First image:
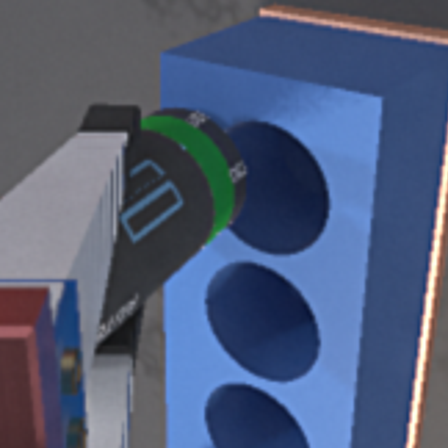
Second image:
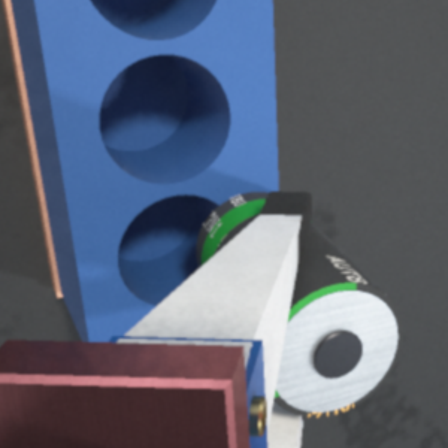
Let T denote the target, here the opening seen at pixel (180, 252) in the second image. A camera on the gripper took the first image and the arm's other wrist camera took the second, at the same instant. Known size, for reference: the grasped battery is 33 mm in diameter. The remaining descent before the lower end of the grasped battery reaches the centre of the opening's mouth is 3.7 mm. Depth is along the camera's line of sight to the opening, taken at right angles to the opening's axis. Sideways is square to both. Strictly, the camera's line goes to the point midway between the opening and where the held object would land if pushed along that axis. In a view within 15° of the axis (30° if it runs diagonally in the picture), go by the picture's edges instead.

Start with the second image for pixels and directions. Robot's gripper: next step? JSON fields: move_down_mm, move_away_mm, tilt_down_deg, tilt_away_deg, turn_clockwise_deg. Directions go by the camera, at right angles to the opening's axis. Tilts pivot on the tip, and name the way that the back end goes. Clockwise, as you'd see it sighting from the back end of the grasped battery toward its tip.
{"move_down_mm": 15.7, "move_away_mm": -12.4, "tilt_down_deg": -5, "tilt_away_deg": 3, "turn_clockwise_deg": 0}
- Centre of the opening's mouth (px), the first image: (264, 189)
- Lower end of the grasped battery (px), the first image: (186, 171)
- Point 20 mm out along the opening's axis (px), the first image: (217, 222)
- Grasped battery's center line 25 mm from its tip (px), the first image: (129, 212)
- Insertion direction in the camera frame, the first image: [0.56, -0.31, 0.77]
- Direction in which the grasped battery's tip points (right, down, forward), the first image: [0.46, -0.33, 0.82]
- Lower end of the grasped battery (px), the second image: (253, 245)
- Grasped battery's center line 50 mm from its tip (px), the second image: (317, 328)
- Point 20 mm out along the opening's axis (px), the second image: (205, 280)
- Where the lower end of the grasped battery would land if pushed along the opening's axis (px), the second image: (248, 240)
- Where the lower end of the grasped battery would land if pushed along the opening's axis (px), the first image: (195, 166)

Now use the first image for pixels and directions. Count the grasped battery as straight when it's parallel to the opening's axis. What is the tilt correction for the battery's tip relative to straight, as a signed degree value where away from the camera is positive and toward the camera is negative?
-5°

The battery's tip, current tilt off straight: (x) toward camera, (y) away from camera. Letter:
y
